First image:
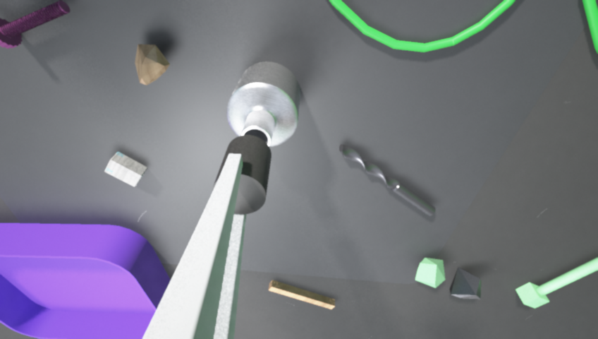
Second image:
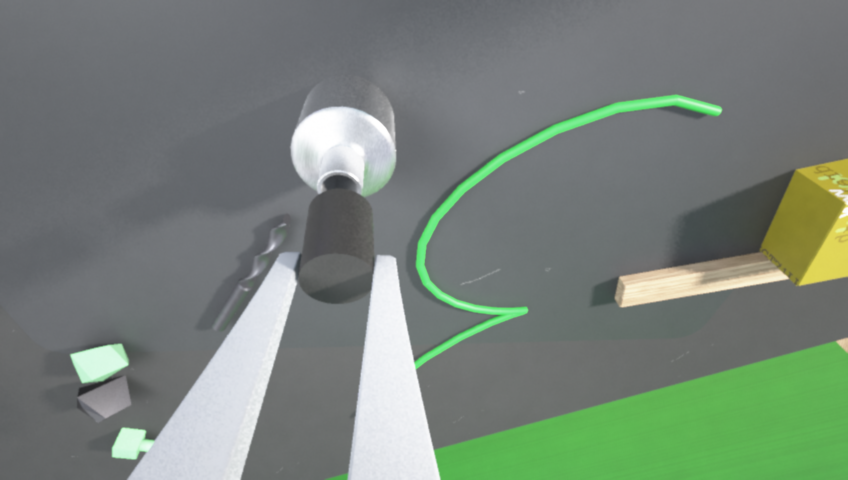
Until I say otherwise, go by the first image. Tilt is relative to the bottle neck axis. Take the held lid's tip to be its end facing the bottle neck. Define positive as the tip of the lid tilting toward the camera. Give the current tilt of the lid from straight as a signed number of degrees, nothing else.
-2.6

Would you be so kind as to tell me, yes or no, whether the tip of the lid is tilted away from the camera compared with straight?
Yes

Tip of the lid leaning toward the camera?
No

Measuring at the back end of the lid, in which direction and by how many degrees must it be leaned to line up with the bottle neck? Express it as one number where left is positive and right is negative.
+1.8°

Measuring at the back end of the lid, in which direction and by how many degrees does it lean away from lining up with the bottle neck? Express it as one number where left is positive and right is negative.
-1.8°

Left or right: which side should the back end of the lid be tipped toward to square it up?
Left

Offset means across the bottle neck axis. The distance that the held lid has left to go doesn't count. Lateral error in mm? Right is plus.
-0.8 mm

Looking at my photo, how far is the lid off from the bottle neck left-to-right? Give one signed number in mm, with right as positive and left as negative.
-0.8 mm

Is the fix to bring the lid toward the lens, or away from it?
Away from the lens, 1.2 mm.
